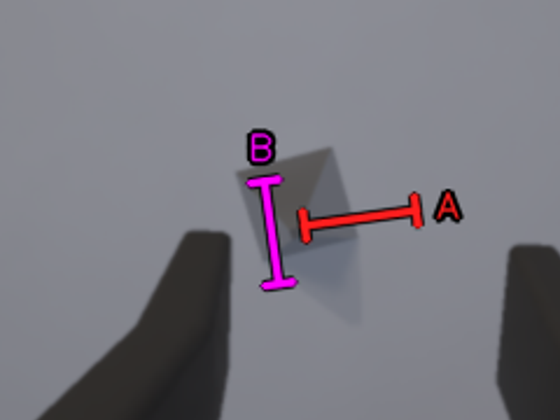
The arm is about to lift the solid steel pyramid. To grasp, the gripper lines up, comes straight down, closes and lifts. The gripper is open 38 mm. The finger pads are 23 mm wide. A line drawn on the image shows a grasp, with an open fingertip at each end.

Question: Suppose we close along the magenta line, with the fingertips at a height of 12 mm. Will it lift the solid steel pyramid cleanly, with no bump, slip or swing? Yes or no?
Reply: No
